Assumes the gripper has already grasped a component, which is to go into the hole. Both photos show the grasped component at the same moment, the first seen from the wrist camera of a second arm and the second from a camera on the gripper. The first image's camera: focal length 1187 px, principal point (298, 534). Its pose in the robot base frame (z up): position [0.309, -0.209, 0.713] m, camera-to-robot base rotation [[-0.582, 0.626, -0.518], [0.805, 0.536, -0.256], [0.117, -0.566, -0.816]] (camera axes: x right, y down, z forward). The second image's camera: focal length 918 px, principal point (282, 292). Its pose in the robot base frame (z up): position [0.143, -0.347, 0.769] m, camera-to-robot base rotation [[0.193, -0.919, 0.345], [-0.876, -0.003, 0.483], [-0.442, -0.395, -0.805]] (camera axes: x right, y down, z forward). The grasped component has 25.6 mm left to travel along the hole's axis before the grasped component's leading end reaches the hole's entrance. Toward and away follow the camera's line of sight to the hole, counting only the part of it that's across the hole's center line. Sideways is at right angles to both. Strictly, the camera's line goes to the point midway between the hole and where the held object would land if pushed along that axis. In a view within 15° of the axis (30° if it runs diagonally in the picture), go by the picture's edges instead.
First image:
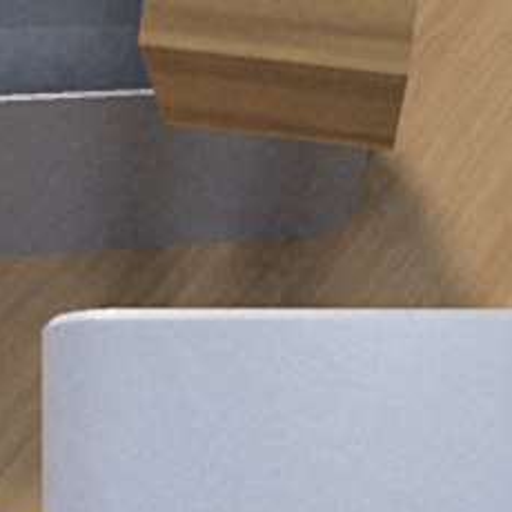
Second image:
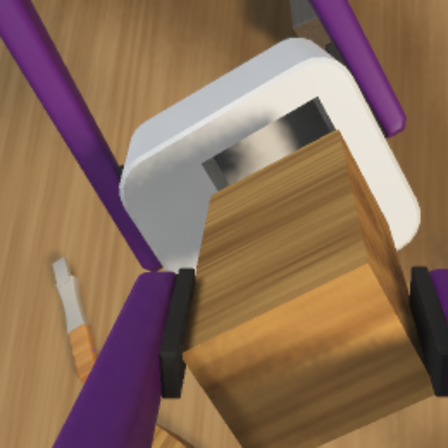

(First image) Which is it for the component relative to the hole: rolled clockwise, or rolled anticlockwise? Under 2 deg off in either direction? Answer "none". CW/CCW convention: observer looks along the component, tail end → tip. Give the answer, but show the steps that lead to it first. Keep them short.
Across its tip, its midline runs from (152, 87) to (400, 116)
Matched to the hole, that would run from (152, 86) to (400, 116)
So it's rolled about 1° clockwise
So: none
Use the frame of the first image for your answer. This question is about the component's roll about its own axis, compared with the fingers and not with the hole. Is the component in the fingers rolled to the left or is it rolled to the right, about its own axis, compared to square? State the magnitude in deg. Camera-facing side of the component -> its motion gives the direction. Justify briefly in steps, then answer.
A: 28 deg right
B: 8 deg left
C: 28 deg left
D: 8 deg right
Across its tip, its midline runs from (152, 87) to (400, 116)
Square in the fingers, that would run from (173, 111) to (389, 91)
So it's rolled about 28° to the right
So: A
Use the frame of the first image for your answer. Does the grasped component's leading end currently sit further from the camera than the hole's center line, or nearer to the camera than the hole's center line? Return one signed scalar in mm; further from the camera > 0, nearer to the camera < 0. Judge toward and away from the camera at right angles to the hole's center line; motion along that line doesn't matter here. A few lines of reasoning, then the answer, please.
The first image: tip at (276, 101), hole at (276, 342)
The second image: tip at (300, 209), hole at (285, 175)
Let g be the gap along the axis, d the offset away from the first image's camera, and s the offset to the right in the first image
s ≈ 0.0 mm
In the first image it looks 25.2 mm out along the axis: 0.99 g - 0.17 d = 25.2
In the second image it looks 7.0 mm out along the axis: 0.26 g + 0.96 d + 0.12 s = 7.0
Solving: g = 25.5 mm, d = 0.4 mm
So: 0.4
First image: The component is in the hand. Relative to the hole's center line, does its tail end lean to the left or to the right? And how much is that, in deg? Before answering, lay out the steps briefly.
Tip at (276, 101)
10 mm back along its center line: (287, 9)
If it were straight, that would be at (276, 7)
The difference has a component of 11.6 px to the right
At about 9.44 px/mm, that's 11.6 / 9.44 = 1.2 mm
Its tail end leans asin(1.2 / 10) = 7° that way, so its tip points to the left
So: Right, 7 deg
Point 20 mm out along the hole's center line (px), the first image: (276, 153)
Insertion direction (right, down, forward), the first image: [0.00, 1.00, -0.01]
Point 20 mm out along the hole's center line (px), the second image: (295, 200)
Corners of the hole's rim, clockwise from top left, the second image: (201, 163), (317, 95), (366, 186), (254, 250)
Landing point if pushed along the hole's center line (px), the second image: (286, 176)
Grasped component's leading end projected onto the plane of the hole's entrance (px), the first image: (276, 343)
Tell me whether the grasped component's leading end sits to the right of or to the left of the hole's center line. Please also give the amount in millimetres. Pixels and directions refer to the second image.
Right, 0.1 mm
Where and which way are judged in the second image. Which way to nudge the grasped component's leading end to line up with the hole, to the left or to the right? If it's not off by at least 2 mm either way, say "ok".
ok
